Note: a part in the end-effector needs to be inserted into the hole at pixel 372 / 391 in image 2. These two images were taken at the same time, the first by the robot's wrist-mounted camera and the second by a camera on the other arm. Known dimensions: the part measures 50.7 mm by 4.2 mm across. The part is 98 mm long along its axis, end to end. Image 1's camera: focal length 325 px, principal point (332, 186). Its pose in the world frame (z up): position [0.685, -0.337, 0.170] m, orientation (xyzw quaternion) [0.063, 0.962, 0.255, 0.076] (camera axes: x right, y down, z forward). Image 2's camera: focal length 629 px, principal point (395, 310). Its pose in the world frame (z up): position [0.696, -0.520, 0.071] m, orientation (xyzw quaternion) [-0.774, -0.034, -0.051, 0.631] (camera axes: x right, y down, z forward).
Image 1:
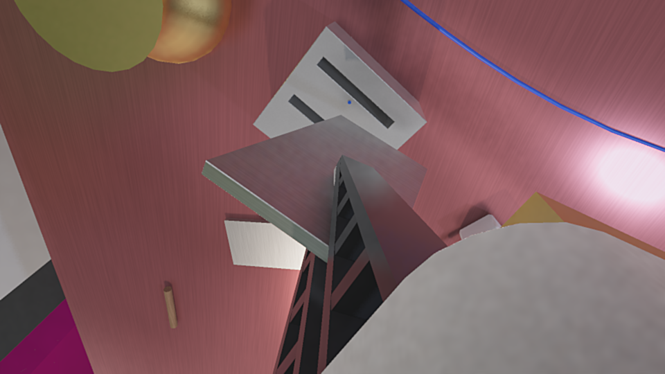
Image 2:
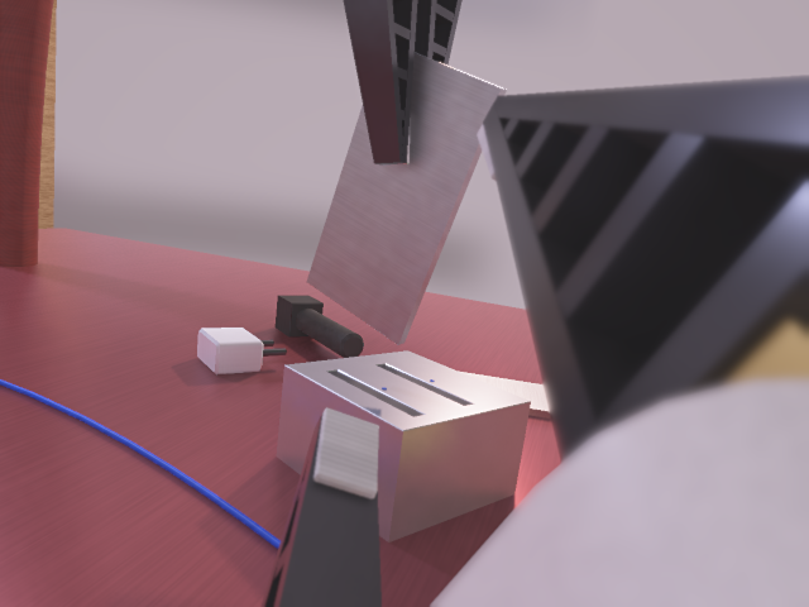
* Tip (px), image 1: (381, 144)
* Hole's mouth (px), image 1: (356, 94)
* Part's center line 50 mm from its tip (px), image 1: (350, 171)
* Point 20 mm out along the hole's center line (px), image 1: (354, 104)
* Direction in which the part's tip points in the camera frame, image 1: [0.36, -0.31, 0.88]
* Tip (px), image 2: (353, 311)
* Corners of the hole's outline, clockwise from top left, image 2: (326, 371), (337, 369), (425, 414), (413, 416)
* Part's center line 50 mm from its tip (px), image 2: (394, 195)
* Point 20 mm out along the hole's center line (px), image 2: (378, 340)
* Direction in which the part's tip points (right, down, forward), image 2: [-0.33, 0.86, 0.39]
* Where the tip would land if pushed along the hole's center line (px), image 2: (346, 372)
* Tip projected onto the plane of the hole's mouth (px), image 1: (380, 127)
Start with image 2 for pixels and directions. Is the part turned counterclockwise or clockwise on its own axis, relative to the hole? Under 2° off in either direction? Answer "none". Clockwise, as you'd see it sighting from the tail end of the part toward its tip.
Counterclockwise
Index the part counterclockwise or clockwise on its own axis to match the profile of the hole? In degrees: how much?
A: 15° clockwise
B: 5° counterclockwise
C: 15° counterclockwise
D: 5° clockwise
A
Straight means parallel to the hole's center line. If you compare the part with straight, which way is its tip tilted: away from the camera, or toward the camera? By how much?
Away from the camera, 13 degrees
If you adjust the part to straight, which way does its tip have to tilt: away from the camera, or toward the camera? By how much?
Toward the camera, 13 degrees
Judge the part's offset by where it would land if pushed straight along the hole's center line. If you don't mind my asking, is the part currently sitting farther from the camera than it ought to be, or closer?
farther
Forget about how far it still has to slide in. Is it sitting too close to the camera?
No
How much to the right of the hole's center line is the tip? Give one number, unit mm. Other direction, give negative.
-10.9
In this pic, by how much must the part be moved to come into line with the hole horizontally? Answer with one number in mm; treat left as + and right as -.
-10.9 mm
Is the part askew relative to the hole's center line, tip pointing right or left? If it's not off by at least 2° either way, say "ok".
Left
